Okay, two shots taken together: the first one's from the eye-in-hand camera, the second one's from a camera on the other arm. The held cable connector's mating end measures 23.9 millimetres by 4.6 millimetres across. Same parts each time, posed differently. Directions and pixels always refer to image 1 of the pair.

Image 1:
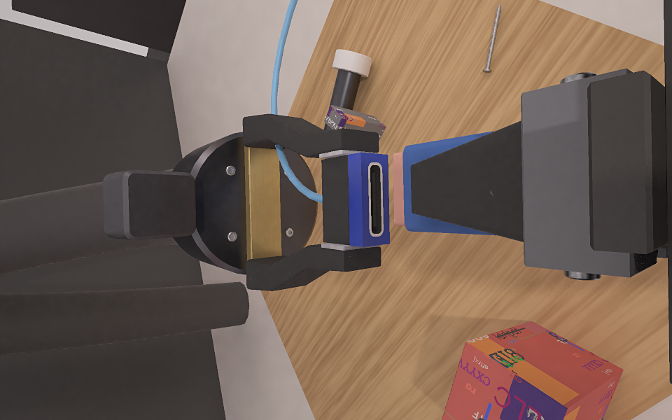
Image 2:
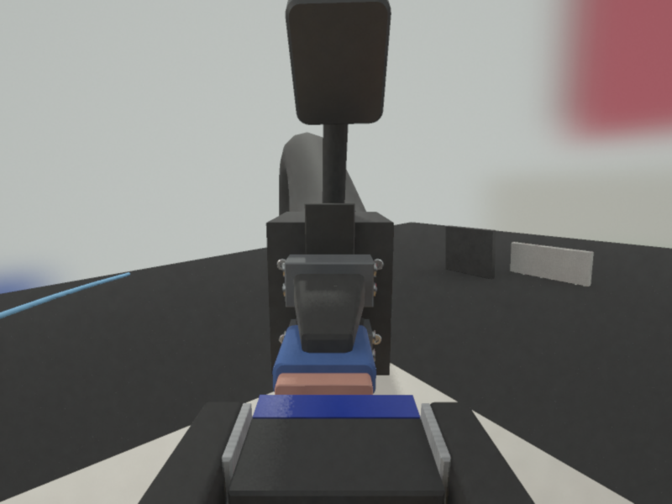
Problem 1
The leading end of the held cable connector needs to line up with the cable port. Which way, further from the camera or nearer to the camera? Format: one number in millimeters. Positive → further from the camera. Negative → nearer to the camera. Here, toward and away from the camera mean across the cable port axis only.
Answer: 0
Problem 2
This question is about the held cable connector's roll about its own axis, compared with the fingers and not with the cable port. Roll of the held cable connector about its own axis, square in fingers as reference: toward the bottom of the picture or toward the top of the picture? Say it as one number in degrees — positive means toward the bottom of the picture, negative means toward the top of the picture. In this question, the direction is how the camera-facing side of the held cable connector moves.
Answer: 0
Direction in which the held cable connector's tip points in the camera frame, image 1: [-0.65, 0.01, 0.76]
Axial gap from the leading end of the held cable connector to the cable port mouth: 10 mm

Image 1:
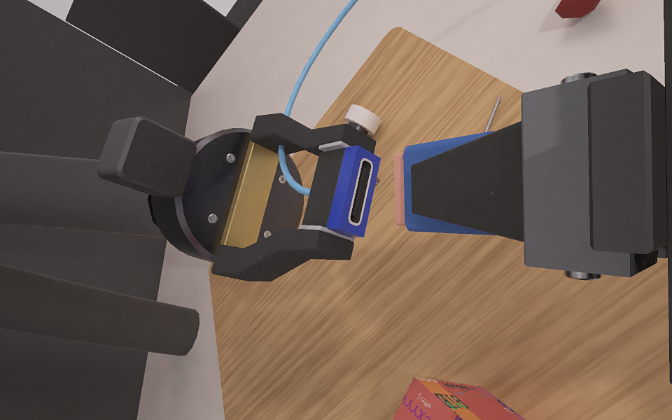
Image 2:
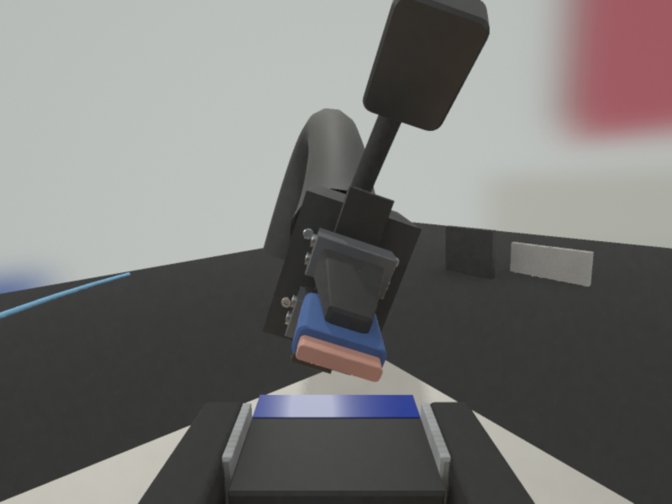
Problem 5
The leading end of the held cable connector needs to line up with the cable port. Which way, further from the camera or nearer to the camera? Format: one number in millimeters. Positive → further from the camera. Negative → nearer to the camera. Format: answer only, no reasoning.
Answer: +2
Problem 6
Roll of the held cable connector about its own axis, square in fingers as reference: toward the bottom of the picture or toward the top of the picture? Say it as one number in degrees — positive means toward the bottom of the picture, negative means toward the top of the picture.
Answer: 0
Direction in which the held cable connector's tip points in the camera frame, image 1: [-0.64, 0.01, 0.77]
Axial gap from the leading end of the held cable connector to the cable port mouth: 20 mm

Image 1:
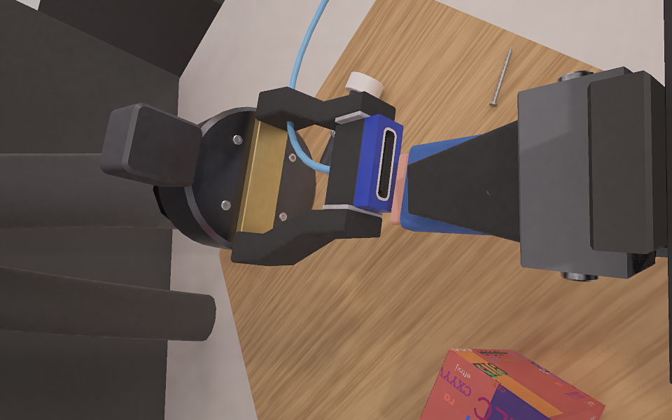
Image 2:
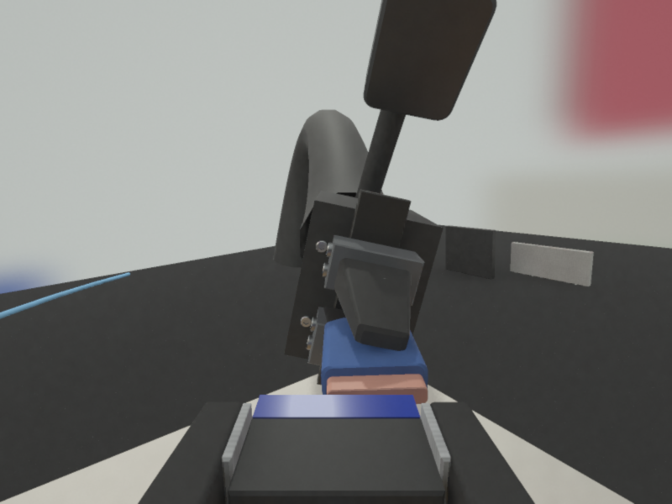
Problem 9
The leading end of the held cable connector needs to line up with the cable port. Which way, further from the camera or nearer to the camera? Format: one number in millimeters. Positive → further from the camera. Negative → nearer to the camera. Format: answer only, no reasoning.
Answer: +3
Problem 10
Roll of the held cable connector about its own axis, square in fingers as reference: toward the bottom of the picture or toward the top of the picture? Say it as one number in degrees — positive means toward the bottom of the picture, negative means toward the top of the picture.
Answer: -14
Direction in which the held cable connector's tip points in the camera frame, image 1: [-0.64, 0.01, 0.77]
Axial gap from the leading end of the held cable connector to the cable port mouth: 8 mm

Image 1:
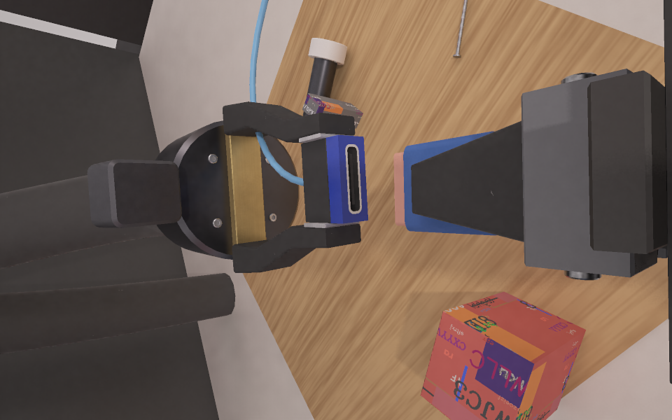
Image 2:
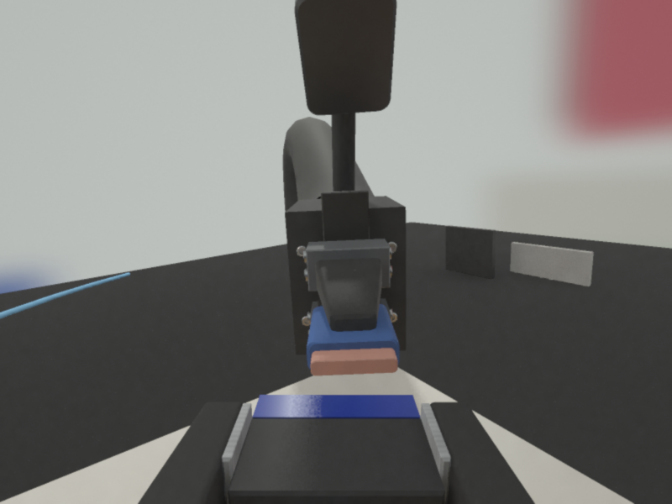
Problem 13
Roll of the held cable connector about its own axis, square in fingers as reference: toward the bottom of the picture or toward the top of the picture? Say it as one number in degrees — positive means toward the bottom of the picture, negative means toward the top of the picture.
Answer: 0
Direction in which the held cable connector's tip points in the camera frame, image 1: [-0.64, 0.01, 0.77]
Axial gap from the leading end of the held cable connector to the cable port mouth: 22 mm

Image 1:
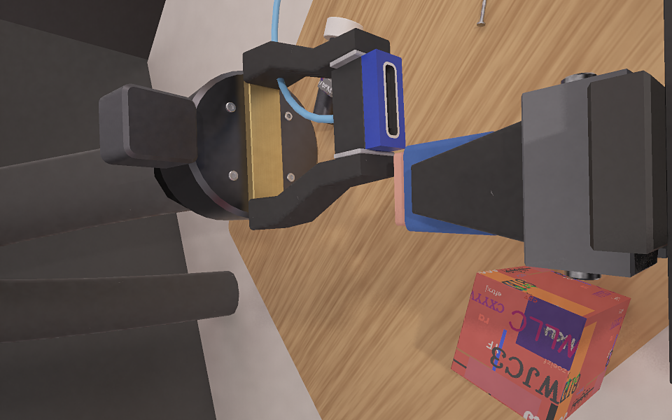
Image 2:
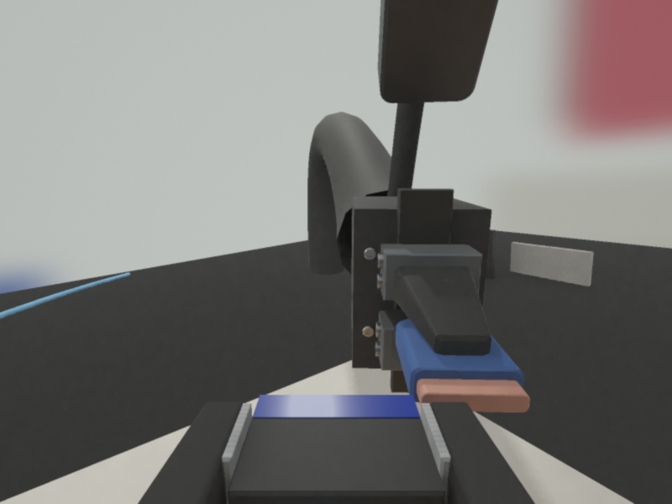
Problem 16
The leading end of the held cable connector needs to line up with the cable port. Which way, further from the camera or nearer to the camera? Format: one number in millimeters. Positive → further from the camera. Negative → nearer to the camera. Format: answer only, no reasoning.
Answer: +9
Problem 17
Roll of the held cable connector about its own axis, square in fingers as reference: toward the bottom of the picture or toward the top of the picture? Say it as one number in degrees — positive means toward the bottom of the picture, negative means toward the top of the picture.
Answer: 0
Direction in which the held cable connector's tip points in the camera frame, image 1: [-0.64, 0.01, 0.77]
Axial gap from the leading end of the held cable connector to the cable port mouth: 3 mm
